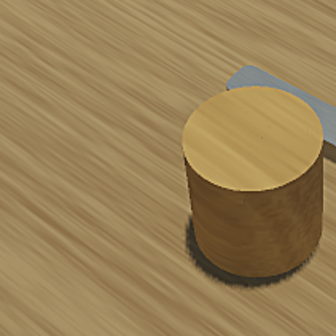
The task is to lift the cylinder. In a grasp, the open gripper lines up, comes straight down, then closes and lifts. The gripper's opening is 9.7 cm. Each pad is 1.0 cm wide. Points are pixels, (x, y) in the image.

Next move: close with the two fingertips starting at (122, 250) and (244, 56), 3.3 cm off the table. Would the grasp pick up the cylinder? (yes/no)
no
